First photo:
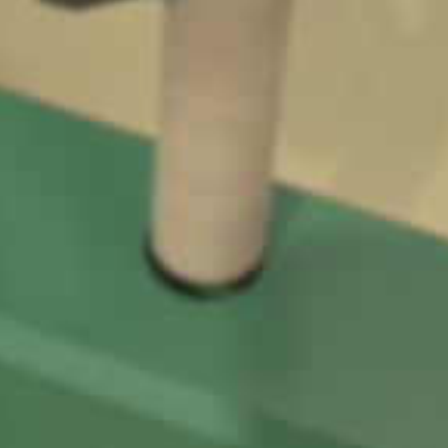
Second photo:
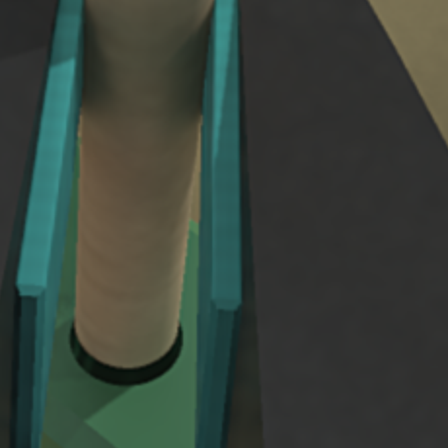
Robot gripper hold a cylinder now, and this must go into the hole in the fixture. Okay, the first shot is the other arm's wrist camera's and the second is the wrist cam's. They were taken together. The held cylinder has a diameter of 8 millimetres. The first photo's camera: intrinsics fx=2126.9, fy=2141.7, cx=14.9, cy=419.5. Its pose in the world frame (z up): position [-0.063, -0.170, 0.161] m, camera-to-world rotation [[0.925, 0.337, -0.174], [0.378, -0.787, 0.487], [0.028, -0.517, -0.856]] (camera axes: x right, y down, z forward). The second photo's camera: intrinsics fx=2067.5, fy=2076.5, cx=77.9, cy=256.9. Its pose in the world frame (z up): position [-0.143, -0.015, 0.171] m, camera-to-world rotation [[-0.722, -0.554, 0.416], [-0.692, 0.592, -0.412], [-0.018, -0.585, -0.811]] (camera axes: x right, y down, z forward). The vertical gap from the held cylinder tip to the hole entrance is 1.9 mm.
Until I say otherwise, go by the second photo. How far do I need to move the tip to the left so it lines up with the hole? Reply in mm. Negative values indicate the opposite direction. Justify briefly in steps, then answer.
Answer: Tip at [126, 322], hole at [126, 337]
Gap along the axis ≈ 1.9 mm
Pushed straight in, it lands at [126, 336]
Its miss has a component of 0.1 px to the right
Scale that way ≈ 12.74 px/mm
Offset = 0.1 / 12.74 = 0.0 mm
Final answer: 0.0
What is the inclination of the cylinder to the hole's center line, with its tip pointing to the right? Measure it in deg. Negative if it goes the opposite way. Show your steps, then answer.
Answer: Tip at [126, 322]
30 mm back along its center line: [143, 85]
If it were straight, that would be at [126, 67]
The difference has a component of 16.2 px to the right
At about 15.2 px/mm, that's 16.2 / 15.2 = 1.1 mm
Its rear end leans asin(1.1 / 30) = 2° that way, so its tip points to the left
Final answer: -2
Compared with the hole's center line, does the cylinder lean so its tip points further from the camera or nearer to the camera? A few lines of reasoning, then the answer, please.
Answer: If it were straight, the cylinder would be seen about 34° from end-on
It's seen about 31° from end-on
Its rear end leans 34 - 31 = 3° nearer to the camera, so its tip points further from the camera
Final answer: further
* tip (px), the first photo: [208, 236]
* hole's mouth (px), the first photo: [205, 250]
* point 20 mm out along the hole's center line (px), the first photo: [237, 66]
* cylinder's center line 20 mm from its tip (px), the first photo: [225, 40]
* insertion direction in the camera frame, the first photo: [-0.03, 0.52, 0.86]
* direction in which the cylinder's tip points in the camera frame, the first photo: [0.02, 0.55, 0.84]
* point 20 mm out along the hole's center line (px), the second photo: [126, 180]
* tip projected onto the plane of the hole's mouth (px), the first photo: [205, 252]
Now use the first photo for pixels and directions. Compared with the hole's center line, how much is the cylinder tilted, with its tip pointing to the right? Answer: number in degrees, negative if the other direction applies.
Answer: 3
